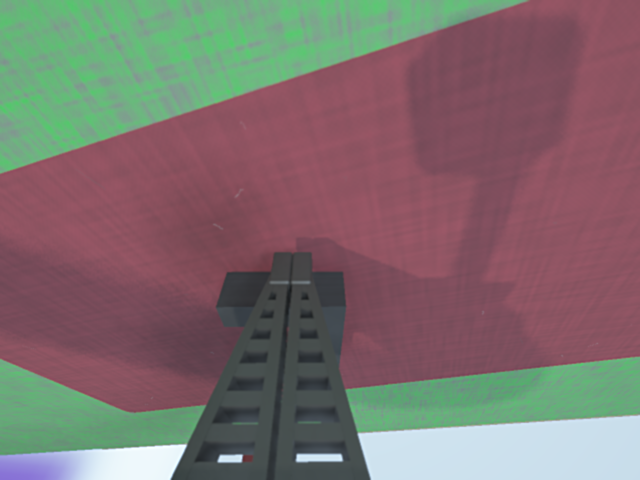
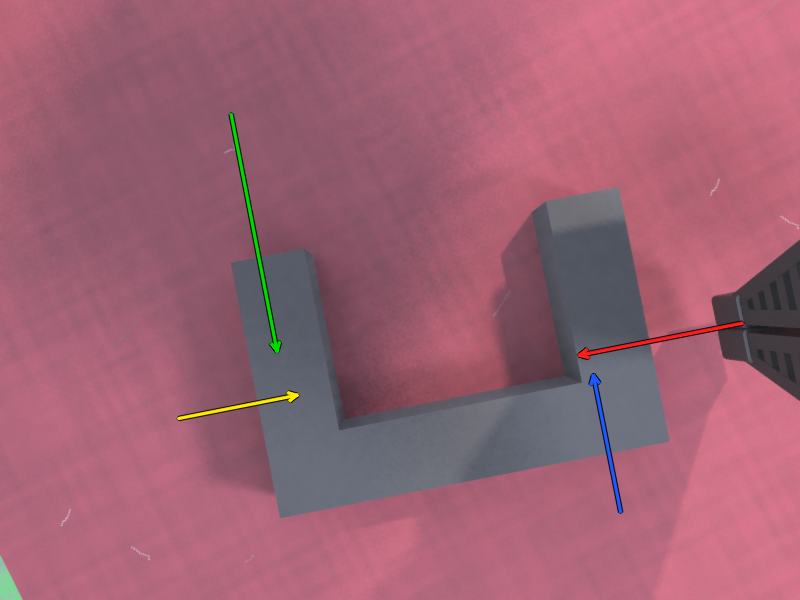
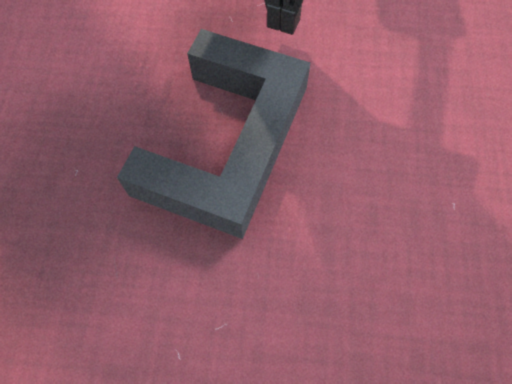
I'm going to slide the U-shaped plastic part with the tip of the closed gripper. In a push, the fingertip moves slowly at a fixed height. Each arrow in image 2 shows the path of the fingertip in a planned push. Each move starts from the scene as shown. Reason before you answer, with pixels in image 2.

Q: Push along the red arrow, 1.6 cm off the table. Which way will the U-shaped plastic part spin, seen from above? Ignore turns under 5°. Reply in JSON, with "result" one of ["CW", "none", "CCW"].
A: Center of mass: (452, 378)
Path: (742, 323) to (579, 355)
The line of the push goes through the center of mass.
That leaves almost no lever to turn it.
Answer: {"result": "none"}

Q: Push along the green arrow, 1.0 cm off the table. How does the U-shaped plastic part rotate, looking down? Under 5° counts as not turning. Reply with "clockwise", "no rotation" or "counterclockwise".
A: Center of mass: (452, 378)
Path: (231, 114) to (277, 351)
Looking along the push, its line passes 4.1 cm right of the center of mass.
Pushing on the right turns it counterclockwise.
Answer: counterclockwise

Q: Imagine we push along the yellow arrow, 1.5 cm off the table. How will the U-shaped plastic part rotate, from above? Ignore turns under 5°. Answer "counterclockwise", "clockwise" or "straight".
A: Center of mass: (452, 378)
Path: (178, 418) to (296, 395)
Looking along the push, its line passes 0.3 cm left of the center of mass.
That leaves almost no lever to turn it.
Answer: straight
